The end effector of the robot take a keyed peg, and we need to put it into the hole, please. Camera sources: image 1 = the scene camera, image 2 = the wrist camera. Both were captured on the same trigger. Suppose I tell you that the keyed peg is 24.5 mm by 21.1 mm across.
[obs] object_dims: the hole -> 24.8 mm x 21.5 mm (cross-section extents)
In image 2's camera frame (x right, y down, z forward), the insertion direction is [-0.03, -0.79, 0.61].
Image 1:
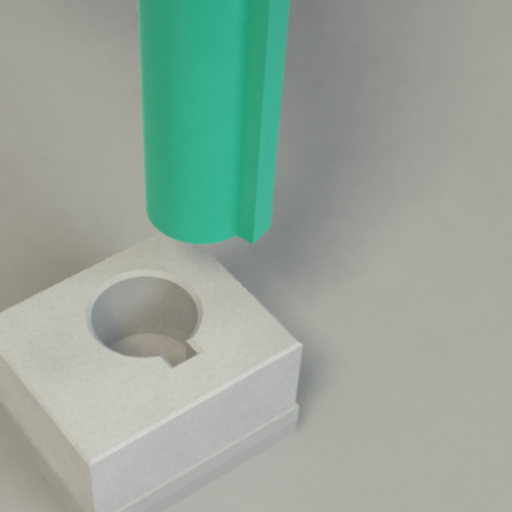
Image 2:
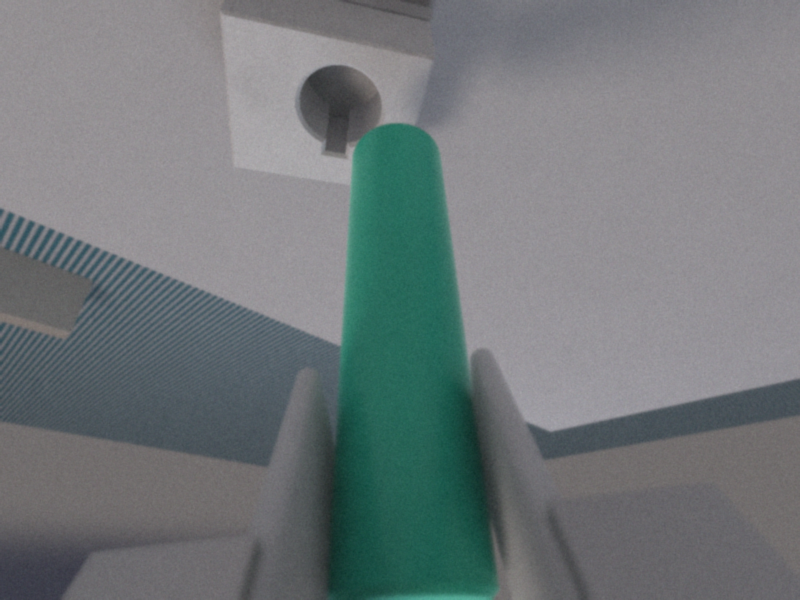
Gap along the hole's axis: 19.4 mm
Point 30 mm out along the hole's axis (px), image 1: (139, 198)
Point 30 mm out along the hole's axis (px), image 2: (333, 181)
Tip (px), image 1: (201, 208)
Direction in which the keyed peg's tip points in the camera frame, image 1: [0.04, 0.57, 0.82]
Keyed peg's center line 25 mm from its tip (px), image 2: (399, 234)
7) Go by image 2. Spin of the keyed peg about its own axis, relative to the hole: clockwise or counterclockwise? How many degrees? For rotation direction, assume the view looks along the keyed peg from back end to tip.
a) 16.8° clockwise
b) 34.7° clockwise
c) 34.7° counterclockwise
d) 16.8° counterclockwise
d
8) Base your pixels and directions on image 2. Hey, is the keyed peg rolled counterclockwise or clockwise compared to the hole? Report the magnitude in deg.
16.8° counterclockwise
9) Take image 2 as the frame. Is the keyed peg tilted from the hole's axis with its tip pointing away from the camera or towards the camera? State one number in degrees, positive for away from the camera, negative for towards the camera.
0.0
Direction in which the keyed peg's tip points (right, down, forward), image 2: [-0.03, -0.79, 0.61]
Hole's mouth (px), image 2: (340, 108)
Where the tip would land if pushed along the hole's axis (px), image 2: (394, 116)
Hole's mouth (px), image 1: (144, 312)
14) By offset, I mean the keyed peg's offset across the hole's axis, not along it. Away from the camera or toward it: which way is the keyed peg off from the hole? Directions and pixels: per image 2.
away
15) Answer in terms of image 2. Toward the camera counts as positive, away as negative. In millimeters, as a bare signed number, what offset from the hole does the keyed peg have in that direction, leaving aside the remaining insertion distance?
-1.3
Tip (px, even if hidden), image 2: (396, 160)
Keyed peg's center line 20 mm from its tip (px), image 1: (202, 122)
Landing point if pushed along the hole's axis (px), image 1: (200, 279)
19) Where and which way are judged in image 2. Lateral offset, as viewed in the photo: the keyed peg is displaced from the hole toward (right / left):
Right
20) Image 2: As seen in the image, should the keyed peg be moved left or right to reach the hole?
Left
